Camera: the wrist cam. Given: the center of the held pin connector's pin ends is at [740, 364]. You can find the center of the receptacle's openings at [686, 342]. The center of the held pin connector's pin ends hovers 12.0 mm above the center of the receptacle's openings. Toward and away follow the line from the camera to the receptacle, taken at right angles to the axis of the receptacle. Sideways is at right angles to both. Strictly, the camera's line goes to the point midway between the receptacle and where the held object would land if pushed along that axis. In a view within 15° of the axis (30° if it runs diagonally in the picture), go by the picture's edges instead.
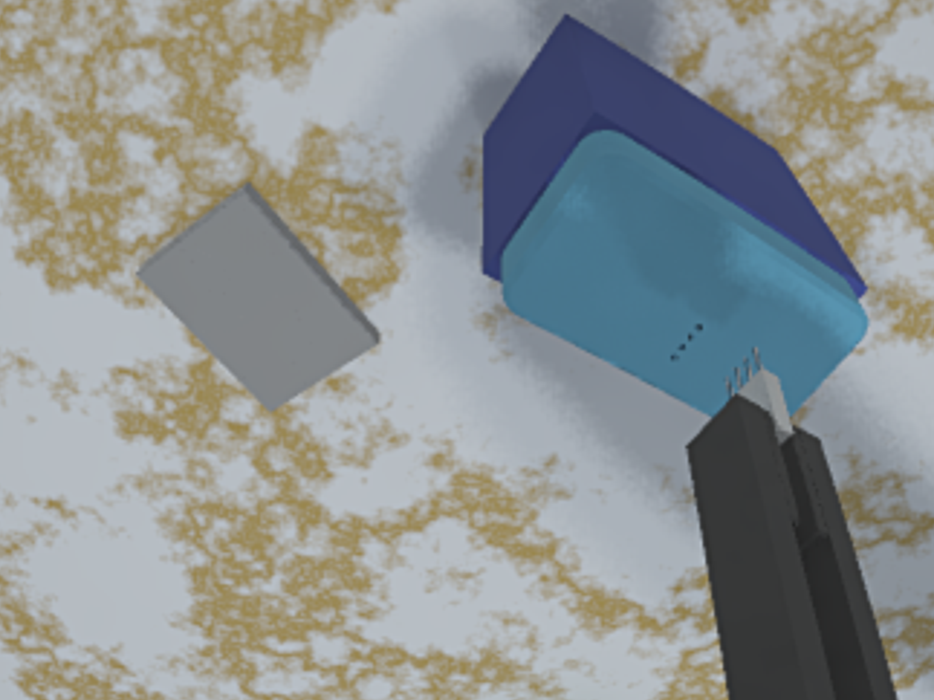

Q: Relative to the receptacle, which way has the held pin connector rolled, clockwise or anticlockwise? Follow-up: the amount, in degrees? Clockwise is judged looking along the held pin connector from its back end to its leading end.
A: 1° anticlockwise
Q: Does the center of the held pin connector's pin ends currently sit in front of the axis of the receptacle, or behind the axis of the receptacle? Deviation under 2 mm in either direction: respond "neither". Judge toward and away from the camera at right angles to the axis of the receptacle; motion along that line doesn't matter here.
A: neither
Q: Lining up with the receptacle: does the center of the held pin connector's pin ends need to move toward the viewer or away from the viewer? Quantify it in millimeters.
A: 0.2 mm away
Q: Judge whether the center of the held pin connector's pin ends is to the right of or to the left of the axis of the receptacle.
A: right
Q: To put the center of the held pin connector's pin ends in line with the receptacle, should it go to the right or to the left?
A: left
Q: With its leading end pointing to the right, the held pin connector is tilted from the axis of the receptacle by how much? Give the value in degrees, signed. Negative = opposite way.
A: 4
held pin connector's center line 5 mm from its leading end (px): [745, 382]
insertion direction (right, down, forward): [-0.07, -0.65, 0.75]
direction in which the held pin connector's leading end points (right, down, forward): [-0.03, -0.71, 0.70]
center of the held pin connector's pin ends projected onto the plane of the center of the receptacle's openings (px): [727, 327]
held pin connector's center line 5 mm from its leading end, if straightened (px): [747, 380]
